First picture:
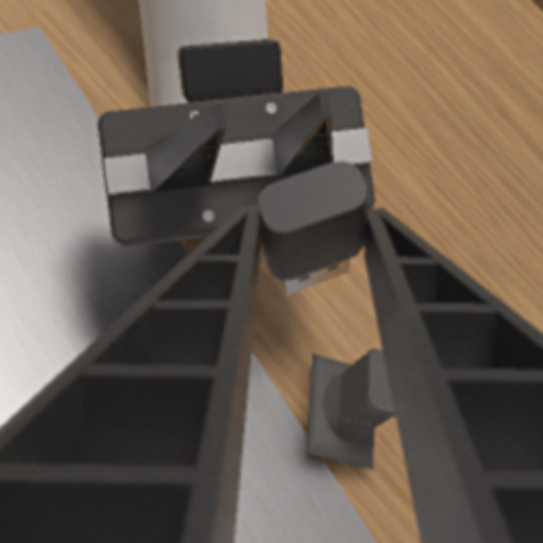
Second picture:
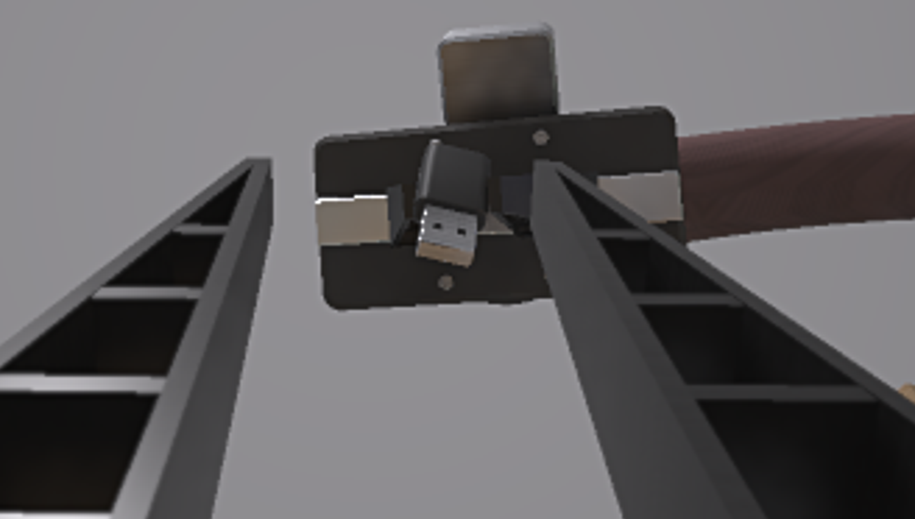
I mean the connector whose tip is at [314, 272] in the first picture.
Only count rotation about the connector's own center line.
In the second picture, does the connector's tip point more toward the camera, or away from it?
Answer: toward
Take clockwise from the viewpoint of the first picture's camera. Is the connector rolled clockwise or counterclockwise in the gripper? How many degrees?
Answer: counterclockwise, 21.1°
